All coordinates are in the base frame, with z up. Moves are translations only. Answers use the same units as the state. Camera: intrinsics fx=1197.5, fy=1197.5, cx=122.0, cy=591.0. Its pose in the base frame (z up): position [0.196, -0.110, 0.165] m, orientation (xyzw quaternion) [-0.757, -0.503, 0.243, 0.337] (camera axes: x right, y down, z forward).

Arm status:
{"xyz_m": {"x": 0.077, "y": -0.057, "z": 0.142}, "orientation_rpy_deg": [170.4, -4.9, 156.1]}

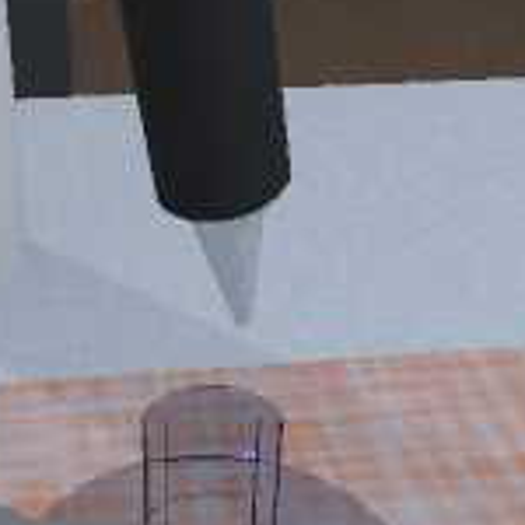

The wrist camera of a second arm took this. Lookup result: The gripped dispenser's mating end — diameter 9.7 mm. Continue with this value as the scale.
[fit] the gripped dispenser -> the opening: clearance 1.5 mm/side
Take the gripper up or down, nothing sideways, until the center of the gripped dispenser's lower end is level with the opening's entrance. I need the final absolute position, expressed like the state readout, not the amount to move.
{"x": 0.077, "y": -0.057, "z": 0.127}
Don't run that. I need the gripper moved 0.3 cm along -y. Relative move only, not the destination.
{"x": 0.000, "y": -0.003, "z": 0.000}
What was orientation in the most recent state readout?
[170.4, -4.9, 156.1]
